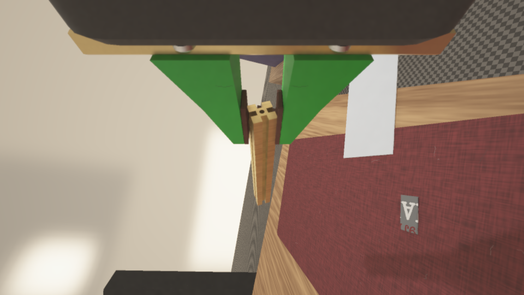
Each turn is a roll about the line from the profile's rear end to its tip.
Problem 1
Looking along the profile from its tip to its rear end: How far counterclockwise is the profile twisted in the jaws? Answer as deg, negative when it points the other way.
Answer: -17
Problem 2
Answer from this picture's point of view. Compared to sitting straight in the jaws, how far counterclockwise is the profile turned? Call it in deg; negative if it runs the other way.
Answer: +17
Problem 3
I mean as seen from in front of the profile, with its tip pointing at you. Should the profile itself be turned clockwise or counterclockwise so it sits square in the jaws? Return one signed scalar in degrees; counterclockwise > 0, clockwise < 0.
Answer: +17
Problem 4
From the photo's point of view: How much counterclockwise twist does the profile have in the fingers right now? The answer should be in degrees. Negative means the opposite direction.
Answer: +17
